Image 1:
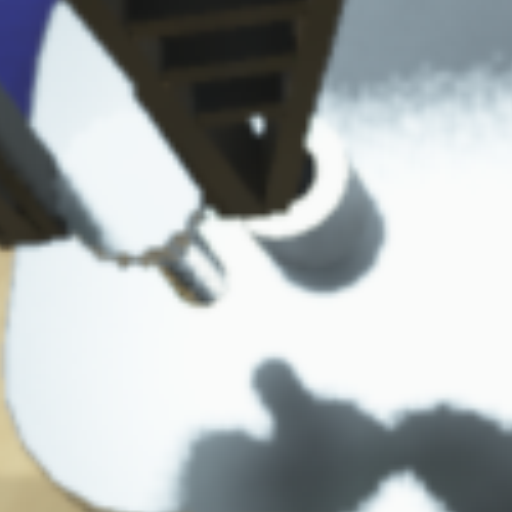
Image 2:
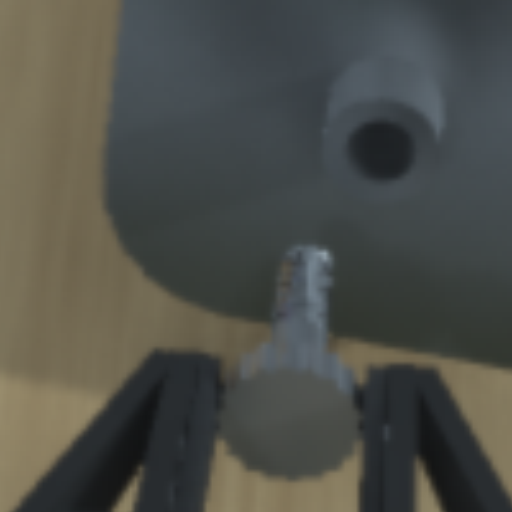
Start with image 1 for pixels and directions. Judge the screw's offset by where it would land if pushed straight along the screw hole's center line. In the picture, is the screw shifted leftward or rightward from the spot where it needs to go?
It's shifted leftward.

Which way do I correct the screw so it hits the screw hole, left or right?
right

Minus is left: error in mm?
-4.7 mm

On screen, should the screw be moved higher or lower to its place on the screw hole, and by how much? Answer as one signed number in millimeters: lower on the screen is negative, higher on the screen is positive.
+8.6 mm

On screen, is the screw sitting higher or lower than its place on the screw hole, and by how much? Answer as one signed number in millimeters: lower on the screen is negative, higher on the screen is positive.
-8.6 mm
